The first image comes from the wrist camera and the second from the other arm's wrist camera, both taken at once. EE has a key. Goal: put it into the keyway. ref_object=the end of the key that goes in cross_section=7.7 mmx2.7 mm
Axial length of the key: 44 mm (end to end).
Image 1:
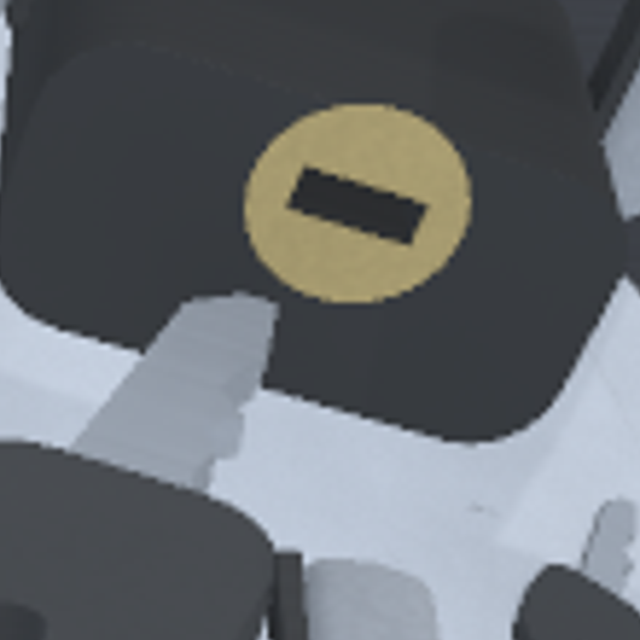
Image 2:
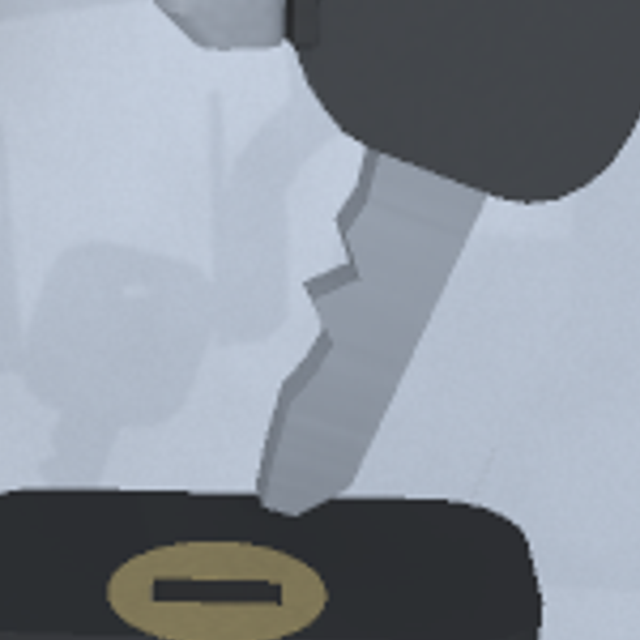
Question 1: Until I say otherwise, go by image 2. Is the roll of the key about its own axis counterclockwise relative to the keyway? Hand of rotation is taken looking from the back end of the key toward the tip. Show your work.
Across its tip, its midline runs from [259, 497] to [291, 506]
Matched to the keyway, that would run from [258, 495] to [291, 508]
So it's rolled about 12° counterclockwise
Answer: yes
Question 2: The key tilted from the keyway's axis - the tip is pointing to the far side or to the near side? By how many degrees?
1 degree to the near side
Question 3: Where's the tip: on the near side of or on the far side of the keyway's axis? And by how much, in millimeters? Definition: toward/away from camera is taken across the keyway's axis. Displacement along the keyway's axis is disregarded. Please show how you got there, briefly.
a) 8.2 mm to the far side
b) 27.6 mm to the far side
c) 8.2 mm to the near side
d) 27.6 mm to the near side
Image 2: tip at [275, 501], keyway at [217, 591]
Image 1: tip at [257, 317], keyway at [357, 206]
Let g be the gap along the axis, d the offset away from image 2's camera, and s the offset to the right in image 2
s ≈ 3.6 mm
In image 2 it looks 5.9 mm out along the axis: 0.88 g + 0.47 d - 0.01 s = 5.9
In image 1 it looks 6.0 mm out along the axis: 0.51 g + 0.76 d - 0.4 s = 6.0
Solving: g = 2.4 mm, d = 8.2 mm
Answer: a
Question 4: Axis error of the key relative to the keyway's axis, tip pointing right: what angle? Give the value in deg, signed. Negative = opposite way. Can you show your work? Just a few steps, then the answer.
Tip at [275, 501]
30 mm back along its center line: [478, 48]
If it were straight, that would be at [292, 5]
The difference has a component of 189.0 px right
At about 17.72 px/mm, that's 189.0 / 17.72 = 10.7 mm
Its back end leans asin(10.7 / 30) = 21° that way, so its tip points left
Answer: -21
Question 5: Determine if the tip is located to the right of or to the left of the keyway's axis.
right
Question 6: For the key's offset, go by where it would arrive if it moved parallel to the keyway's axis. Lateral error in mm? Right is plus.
3.6 mm
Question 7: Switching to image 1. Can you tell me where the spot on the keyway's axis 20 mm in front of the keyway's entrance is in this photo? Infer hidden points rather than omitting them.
[377, 392]
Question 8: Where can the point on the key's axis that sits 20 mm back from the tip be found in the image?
[143, 470]
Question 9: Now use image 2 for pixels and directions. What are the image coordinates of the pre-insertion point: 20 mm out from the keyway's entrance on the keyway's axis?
[222, 274]
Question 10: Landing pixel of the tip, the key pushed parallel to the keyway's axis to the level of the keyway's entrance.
[274, 535]
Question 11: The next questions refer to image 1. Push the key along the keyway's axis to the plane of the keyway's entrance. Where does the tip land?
[255, 296]
